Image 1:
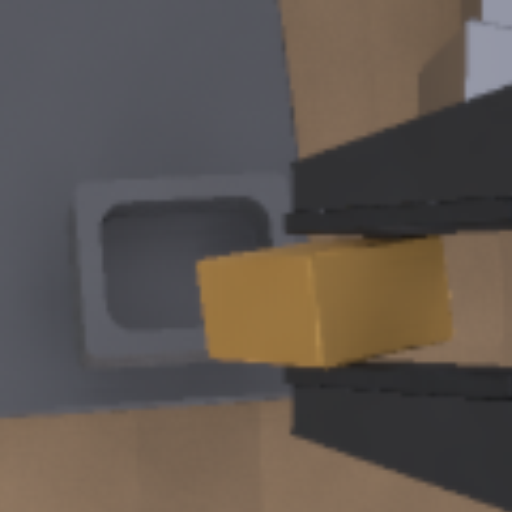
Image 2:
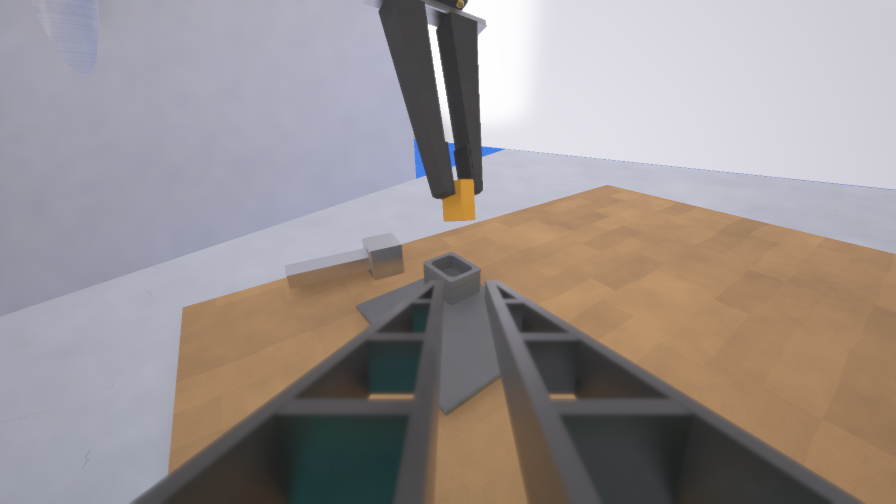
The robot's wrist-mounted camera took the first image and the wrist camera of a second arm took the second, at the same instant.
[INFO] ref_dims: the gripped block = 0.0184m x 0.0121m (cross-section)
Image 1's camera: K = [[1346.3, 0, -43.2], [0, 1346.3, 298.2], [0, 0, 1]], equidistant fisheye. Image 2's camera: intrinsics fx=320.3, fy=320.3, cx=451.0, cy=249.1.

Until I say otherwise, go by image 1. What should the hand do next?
Tilt the gripped block's top 18° to the left and 9° toward the top of the picture, pivoting on its leading end. Roll it 7° clockwise, as seen from its top. Move the gripped block 4.8 mm to the left and 9.9 mm toward the top of the picture. Then slide it straight in.
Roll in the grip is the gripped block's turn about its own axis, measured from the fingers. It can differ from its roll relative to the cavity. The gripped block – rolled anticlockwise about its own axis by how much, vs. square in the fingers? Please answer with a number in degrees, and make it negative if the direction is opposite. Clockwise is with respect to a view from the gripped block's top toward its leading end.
9
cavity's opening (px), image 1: (189, 262)
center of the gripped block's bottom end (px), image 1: (265, 298)
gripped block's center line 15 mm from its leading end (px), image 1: (332, 298)
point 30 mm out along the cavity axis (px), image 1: (227, 216)
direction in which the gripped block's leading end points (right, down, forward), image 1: [-0.30, 0.00, 0.95]
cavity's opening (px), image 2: (451, 265)
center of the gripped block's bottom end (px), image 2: (459, 220)
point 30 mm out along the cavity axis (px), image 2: (450, 223)
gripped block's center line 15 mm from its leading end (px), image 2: (458, 197)
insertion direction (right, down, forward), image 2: [0.01, 0.89, 0.46]
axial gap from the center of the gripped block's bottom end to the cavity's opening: 28.1 mm
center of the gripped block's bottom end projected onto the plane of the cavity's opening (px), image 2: (459, 258)
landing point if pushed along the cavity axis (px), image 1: (224, 330)
